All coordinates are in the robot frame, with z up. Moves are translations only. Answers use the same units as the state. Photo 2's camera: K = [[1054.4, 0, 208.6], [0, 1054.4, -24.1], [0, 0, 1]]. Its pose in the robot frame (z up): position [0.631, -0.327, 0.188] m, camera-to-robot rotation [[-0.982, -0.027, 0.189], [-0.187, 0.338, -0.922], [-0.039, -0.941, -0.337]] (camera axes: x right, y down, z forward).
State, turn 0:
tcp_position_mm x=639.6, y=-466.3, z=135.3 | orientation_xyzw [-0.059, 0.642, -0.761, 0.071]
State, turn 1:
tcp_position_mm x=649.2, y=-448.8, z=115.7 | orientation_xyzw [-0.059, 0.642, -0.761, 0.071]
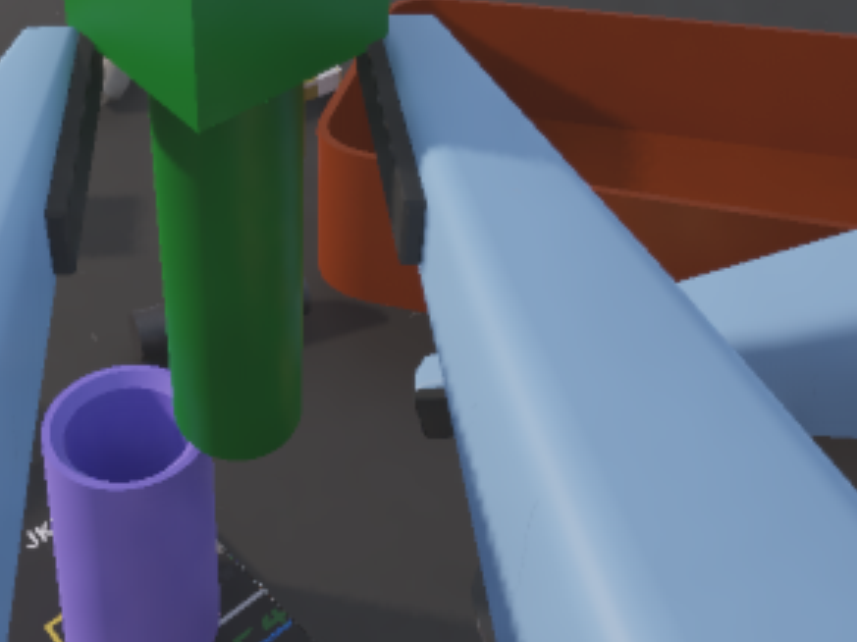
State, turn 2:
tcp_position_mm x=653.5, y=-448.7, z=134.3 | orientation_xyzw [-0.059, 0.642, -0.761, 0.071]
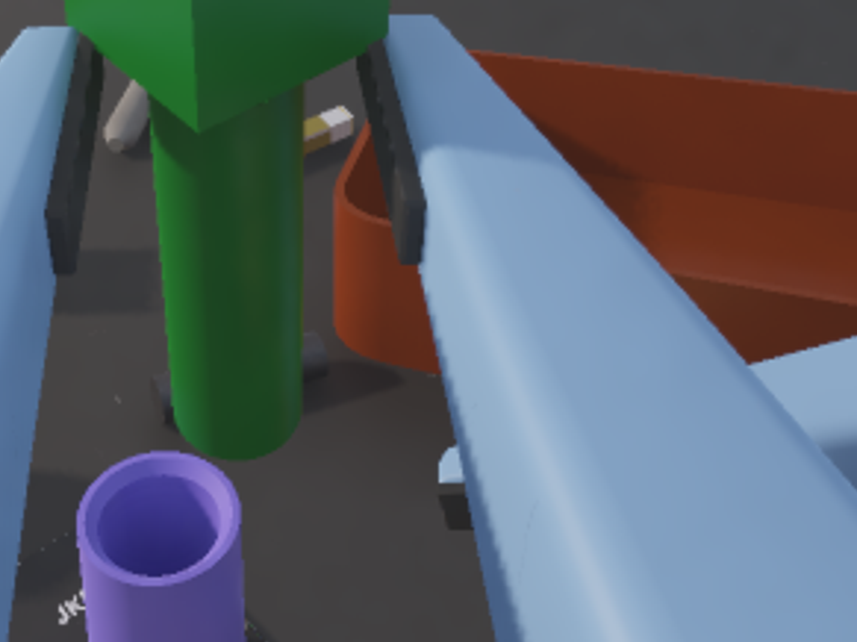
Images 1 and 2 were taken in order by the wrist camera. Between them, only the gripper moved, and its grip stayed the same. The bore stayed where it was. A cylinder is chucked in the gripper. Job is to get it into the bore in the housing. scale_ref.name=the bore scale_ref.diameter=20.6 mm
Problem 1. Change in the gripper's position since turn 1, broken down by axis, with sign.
x=4.3, y=0.1, z=18.6
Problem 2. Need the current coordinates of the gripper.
x=653.5, y=-448.7, z=134.3
